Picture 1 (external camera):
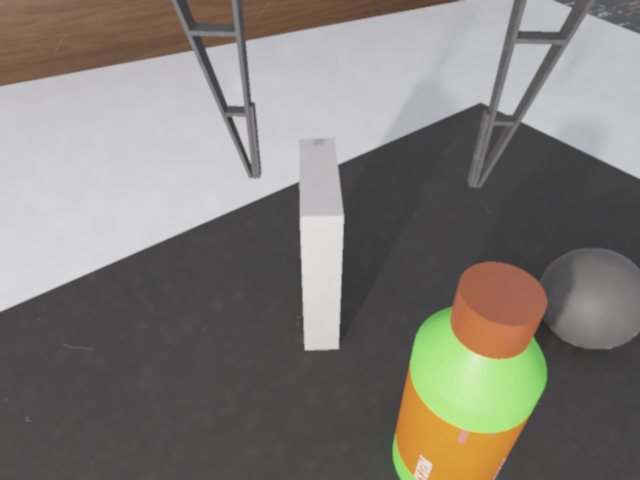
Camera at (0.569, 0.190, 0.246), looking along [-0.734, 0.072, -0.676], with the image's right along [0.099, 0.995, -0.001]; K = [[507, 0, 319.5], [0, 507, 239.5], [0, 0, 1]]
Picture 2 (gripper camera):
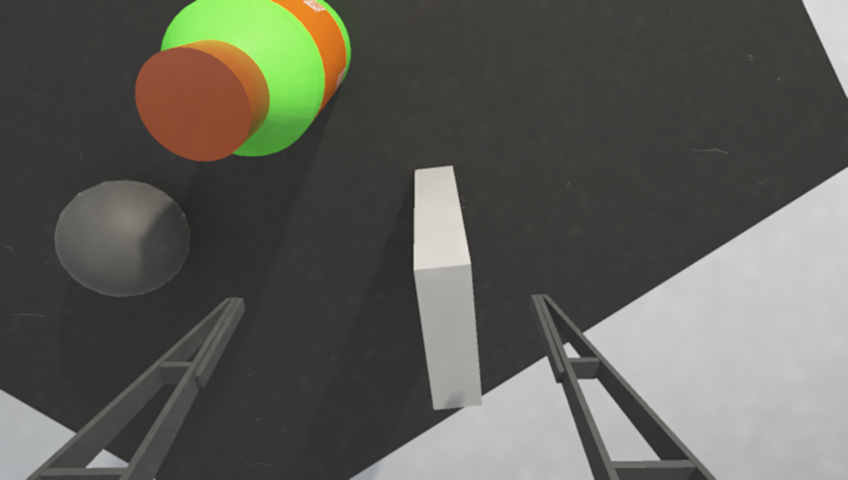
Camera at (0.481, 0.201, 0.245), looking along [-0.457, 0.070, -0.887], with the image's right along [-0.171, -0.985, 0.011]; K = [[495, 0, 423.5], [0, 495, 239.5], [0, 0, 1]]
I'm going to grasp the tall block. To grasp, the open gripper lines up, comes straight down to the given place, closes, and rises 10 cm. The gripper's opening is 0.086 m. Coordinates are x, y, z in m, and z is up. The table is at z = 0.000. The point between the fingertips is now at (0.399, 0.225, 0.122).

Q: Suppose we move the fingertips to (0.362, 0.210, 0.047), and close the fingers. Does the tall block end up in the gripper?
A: Yes
